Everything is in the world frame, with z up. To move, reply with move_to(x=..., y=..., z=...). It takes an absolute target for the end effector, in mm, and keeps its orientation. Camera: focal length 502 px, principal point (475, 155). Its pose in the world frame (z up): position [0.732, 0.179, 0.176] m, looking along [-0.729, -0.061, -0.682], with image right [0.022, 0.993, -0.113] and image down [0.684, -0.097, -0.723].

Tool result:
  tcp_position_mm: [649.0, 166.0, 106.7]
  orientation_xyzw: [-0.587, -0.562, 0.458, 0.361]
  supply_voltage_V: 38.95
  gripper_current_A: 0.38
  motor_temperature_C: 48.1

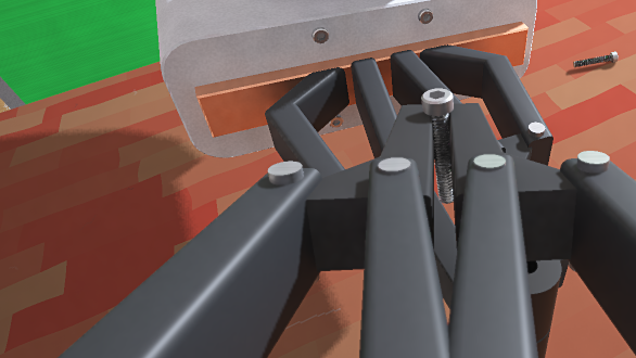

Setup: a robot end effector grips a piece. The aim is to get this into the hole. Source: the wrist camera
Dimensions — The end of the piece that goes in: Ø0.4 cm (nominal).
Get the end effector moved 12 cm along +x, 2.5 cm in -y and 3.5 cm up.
move_to(x=769.0, y=141.0, z=141.7)
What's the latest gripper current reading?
0.38 A
